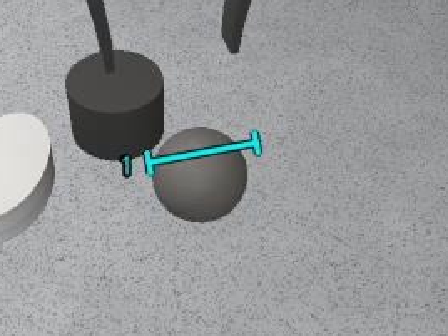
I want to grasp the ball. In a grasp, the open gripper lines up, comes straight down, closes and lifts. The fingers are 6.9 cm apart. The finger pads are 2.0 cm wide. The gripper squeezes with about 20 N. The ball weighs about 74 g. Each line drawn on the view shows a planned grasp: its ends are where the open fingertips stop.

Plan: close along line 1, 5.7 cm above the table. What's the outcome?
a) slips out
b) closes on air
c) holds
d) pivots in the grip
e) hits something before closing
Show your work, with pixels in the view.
Open fingertips: (148, 162) and (256, 143)
Way in: clear.
The fingers overlap it by 0.5 cm from their tips.
They meet a corner or a slope.
That's too steep for friction to hold.
Answer: a
